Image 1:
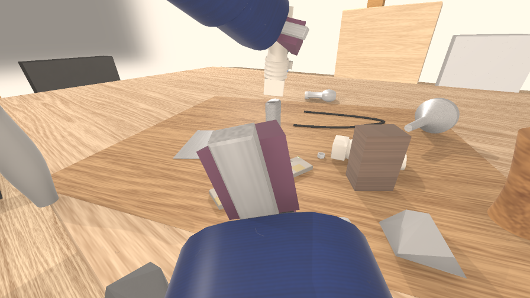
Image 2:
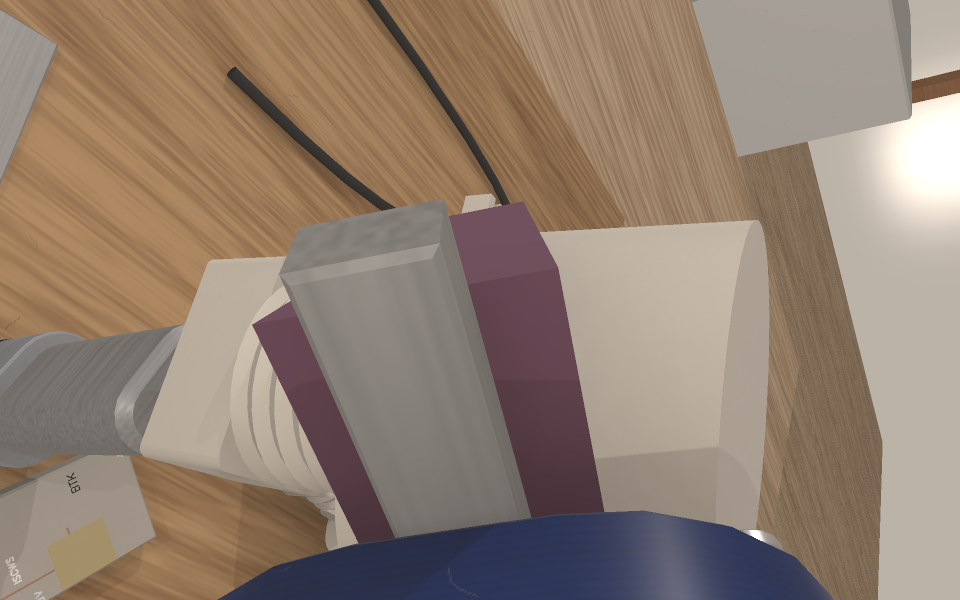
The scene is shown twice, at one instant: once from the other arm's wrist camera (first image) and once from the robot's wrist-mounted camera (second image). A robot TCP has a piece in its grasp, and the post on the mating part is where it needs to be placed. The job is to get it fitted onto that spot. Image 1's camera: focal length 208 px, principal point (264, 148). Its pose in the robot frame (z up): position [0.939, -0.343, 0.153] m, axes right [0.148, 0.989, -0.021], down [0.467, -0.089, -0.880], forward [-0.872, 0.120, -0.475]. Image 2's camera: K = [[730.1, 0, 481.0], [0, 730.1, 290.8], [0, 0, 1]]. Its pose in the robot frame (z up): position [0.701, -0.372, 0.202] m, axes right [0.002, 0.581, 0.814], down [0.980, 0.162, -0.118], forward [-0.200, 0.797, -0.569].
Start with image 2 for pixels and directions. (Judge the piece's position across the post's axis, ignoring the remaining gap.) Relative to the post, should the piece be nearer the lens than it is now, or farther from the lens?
Nearer
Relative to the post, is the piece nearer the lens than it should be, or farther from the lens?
Farther
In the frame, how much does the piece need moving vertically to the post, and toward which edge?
2 mm, toward the bottom edge
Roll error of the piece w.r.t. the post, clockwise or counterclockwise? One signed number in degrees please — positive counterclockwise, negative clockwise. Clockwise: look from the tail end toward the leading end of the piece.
21
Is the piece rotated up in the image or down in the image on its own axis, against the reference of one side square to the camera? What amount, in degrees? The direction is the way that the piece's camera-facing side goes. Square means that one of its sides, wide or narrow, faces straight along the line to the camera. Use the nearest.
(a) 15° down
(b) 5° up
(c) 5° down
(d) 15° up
d
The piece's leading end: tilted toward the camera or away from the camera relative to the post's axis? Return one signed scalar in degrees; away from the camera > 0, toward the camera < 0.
-4
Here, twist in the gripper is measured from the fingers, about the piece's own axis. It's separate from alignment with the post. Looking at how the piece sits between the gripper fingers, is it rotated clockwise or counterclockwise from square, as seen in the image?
Counterclockwise
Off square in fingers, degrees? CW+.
-31°
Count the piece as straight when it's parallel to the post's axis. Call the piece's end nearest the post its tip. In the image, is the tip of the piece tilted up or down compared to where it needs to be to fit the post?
up
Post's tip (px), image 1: (273, 100)
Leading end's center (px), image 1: (274, 91)
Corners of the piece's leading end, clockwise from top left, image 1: (266, 86), (283, 88), (282, 96), (263, 94)
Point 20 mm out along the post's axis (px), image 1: (273, 83)
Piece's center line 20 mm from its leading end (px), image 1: (275, 74)
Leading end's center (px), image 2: (227, 372)
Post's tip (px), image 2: (181, 387)
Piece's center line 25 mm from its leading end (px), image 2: (336, 380)
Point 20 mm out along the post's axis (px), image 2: (253, 381)
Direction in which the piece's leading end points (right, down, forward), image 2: [-0.85, 0.01, 0.52]
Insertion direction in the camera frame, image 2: [-0.81, 0.12, 0.57]
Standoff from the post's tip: 11 mm
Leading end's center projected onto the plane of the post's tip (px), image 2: (189, 375)
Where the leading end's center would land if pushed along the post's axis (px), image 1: (274, 100)
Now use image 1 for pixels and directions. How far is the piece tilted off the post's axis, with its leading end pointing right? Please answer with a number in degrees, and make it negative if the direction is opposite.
-5
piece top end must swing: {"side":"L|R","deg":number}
{"side":"L","deg":5}
